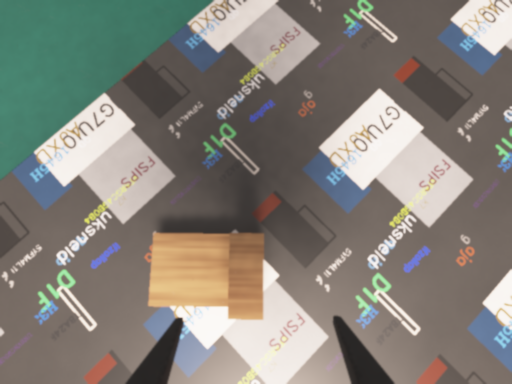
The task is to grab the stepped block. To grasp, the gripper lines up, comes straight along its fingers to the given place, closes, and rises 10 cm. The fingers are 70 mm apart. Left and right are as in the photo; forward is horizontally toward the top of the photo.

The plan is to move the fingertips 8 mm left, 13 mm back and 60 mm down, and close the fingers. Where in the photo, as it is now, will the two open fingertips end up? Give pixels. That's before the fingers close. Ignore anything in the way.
(193, 316) and (297, 315)

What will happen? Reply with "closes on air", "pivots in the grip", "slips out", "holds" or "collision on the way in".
closes on air
